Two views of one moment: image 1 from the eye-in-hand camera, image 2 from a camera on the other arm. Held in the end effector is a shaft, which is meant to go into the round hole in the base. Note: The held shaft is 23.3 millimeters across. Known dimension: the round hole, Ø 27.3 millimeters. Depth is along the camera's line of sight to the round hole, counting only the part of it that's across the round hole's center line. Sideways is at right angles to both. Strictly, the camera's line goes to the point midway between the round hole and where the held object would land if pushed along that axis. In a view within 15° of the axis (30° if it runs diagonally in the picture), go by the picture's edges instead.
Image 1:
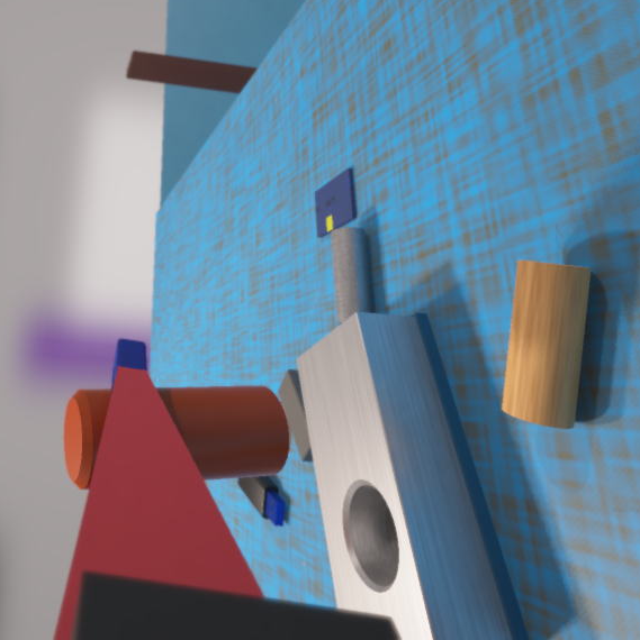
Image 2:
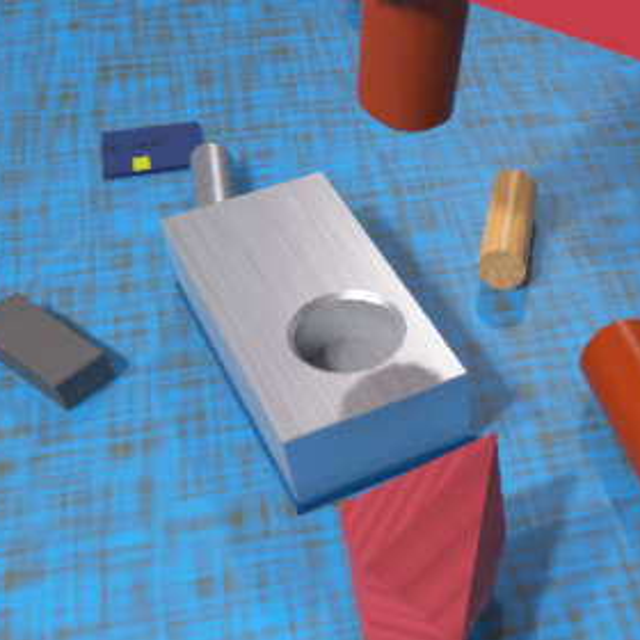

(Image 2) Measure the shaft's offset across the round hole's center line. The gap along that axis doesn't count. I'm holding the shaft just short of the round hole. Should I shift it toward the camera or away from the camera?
I should shift it toward the camera.
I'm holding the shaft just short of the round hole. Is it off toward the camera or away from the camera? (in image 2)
It's off away from the camera.
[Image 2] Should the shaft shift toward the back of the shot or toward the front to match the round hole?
Toward the front
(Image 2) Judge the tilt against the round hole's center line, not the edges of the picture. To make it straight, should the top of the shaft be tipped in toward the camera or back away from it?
It should be tipped 4 degrees back away from the camera.
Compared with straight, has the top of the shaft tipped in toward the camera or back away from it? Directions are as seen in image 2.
It has tipped 4 degrees in toward the camera.
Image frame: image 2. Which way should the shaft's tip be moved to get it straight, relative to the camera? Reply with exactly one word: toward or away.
toward
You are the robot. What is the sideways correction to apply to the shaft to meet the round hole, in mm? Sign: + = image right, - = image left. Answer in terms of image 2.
-20.6 mm
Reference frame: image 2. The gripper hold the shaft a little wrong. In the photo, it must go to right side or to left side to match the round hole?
Left side
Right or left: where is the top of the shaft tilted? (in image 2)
right
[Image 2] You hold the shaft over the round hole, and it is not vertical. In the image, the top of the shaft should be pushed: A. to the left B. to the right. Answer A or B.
A
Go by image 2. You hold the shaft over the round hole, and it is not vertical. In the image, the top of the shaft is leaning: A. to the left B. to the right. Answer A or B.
B
